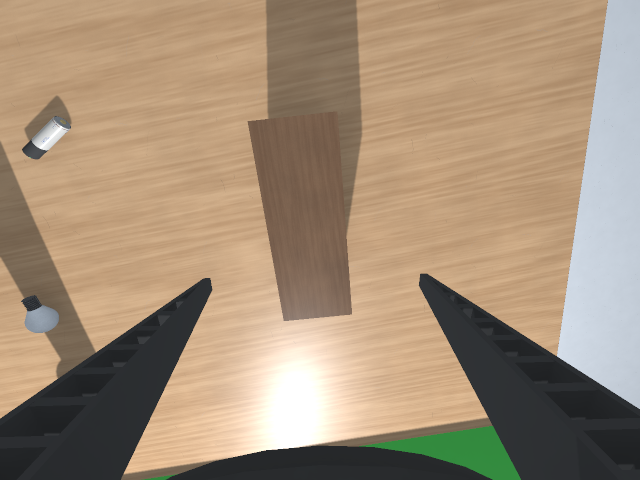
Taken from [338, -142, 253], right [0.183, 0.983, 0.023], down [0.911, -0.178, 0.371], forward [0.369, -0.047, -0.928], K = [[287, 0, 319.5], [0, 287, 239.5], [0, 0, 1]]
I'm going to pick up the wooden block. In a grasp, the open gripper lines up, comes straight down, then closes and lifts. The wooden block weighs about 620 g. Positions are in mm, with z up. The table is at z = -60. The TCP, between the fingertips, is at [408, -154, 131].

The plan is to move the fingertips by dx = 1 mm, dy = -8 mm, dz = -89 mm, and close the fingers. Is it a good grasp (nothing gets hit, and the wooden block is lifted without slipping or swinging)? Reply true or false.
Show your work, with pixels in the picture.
Open fingertips: [240, 227] and [370, 225]
Their height above the table: 103 mm
Way in: clear.
Between the pads: nothing. They close 6 mm short of it.
Answer: false

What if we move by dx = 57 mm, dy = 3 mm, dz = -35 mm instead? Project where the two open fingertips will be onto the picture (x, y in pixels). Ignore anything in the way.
[260, 328] and [410, 324]

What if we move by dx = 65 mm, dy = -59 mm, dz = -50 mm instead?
[184, 338] and [321, 335]

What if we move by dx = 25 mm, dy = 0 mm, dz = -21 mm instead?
[237, 301] and [409, 297]

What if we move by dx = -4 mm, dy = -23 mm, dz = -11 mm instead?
[171, 274] and [367, 270]

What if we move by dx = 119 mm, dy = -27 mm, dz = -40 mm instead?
[244, 396] and [375, 392]

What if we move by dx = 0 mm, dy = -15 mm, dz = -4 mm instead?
[184, 285] and [386, 280]

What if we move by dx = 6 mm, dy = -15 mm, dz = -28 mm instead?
[205, 272] and [377, 269]

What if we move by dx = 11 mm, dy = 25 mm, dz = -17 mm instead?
[271, 277] and [454, 273]
